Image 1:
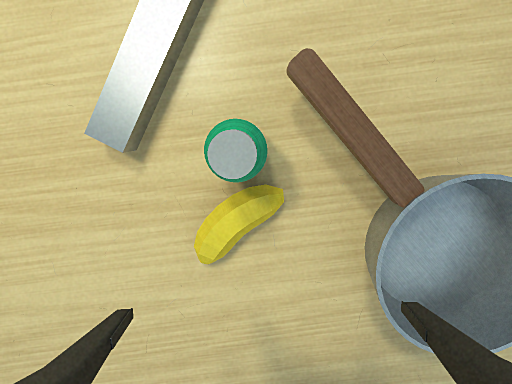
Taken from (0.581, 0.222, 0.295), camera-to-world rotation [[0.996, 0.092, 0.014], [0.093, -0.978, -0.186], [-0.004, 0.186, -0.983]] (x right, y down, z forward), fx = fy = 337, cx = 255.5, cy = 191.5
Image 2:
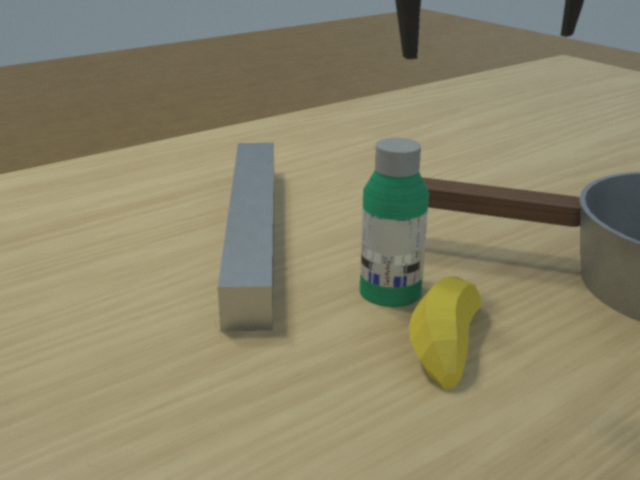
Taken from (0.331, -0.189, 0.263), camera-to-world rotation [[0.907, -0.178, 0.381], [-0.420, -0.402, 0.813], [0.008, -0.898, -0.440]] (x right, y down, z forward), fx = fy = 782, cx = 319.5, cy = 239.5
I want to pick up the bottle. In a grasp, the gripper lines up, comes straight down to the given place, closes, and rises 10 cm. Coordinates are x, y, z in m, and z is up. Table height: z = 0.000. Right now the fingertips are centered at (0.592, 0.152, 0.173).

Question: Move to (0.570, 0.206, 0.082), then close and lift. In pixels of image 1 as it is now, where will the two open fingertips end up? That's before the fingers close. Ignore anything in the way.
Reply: (153, 154) and (320, 149)

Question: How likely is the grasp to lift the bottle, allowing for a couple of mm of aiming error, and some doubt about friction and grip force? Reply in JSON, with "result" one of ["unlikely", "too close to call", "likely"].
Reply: {"result": "likely"}
